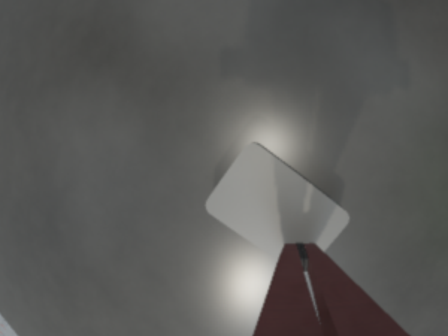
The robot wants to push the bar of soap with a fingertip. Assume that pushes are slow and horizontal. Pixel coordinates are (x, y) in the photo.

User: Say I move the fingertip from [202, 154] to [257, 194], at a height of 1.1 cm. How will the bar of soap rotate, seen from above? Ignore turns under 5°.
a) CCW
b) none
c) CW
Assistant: b
